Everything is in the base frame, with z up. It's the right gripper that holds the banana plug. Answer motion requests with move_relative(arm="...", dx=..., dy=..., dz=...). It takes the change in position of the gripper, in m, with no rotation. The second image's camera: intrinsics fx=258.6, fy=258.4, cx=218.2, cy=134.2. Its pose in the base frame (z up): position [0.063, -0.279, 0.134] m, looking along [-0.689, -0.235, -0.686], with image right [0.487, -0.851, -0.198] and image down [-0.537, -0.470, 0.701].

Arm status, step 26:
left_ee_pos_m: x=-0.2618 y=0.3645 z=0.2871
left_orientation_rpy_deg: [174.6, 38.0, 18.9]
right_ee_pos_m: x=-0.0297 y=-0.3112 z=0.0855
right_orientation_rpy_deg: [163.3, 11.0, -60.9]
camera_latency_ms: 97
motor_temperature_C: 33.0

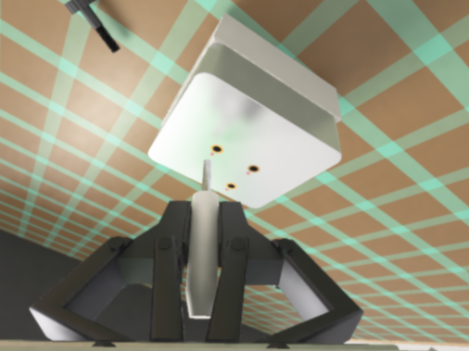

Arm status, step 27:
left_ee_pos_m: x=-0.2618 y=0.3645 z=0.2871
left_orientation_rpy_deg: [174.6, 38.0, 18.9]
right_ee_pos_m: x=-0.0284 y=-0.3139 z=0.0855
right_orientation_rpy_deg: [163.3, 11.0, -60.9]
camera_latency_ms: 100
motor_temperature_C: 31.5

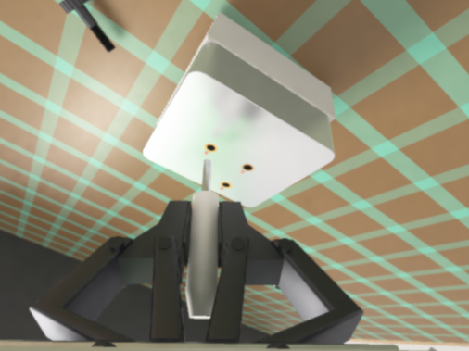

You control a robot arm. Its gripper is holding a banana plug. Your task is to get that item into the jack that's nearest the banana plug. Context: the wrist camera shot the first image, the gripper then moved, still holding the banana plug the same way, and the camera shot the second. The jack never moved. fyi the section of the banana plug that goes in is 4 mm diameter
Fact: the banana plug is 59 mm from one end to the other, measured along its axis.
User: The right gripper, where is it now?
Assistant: x=-0.0284 y=-0.3139 z=0.0855

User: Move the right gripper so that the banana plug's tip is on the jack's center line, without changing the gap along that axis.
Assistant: move_relative(arm="right", dx=-0.0002, dy=0.0000, dz=0.0000)
